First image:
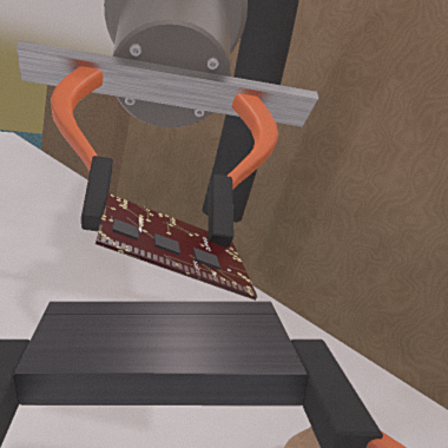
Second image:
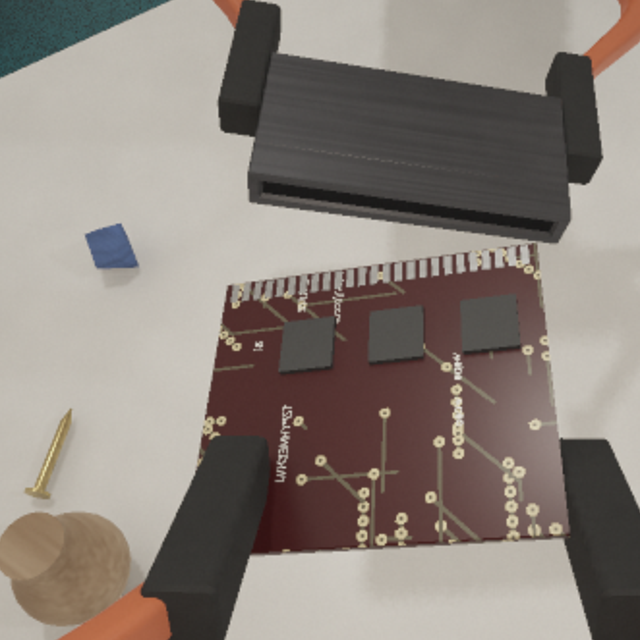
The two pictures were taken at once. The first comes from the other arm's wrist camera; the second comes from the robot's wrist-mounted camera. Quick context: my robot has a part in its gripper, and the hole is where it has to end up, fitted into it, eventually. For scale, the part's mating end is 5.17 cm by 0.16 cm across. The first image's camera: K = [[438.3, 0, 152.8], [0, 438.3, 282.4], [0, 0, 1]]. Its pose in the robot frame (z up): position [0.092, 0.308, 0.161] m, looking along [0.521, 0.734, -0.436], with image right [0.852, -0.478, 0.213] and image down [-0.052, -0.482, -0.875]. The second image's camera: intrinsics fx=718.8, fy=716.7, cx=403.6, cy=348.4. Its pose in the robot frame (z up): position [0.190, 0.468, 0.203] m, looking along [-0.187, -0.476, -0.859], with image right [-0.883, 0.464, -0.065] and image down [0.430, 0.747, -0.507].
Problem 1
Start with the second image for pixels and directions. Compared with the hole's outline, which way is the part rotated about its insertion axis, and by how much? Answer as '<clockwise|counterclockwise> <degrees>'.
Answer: counterclockwise 22
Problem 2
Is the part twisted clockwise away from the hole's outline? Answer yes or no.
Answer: No
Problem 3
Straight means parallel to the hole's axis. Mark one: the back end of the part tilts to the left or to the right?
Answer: right
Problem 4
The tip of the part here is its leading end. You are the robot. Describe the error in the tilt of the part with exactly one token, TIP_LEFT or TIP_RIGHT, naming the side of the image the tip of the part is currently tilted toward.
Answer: TIP_LEFT
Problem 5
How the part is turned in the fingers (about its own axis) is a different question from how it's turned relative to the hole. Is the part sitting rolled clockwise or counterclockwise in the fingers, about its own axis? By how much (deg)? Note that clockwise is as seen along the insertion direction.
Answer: counterclockwise, 13°
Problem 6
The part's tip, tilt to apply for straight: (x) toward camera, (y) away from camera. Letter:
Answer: x
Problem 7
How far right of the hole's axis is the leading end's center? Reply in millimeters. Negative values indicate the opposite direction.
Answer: -5
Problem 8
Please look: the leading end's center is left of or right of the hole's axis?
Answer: left
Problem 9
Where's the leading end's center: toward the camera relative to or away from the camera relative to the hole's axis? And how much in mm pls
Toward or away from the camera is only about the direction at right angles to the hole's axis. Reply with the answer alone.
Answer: toward, 6 mm
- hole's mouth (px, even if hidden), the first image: [159, 314]
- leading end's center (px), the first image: [179, 271]
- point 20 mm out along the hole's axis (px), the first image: [159, 283]
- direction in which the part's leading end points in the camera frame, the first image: [0.02, 0.47, -0.89]
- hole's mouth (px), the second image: [410, 209]
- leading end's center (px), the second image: [376, 267]
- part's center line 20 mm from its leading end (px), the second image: [372, 373]
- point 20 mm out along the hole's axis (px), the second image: [405, 302]
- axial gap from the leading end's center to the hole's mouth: 17 mm
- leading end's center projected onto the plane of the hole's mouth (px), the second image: [382, 186]
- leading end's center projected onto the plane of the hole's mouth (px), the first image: [181, 297]
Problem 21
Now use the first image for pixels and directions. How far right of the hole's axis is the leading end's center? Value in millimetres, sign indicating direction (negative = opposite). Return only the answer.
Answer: 6
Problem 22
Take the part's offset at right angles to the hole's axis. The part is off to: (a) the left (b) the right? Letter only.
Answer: b
